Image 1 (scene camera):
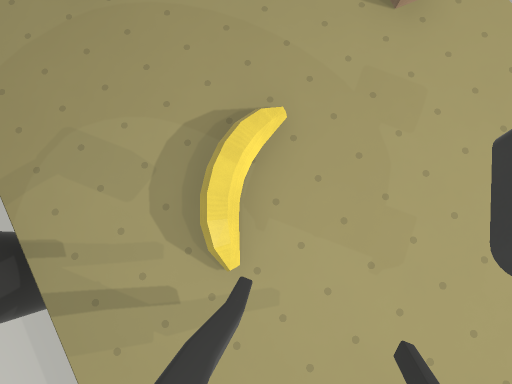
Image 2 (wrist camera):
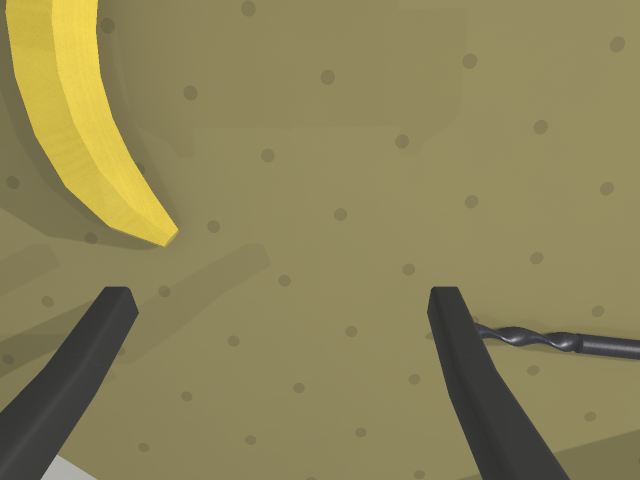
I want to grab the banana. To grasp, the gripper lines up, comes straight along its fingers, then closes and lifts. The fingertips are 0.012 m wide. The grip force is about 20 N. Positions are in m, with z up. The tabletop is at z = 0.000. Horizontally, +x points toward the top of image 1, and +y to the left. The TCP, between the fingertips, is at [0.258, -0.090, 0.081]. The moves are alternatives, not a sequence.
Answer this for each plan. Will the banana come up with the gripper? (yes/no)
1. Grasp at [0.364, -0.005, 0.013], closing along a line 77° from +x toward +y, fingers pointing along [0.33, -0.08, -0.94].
yes
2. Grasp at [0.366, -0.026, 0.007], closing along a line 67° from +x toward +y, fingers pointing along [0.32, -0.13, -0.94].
yes
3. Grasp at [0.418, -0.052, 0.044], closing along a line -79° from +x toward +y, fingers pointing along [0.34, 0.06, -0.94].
no
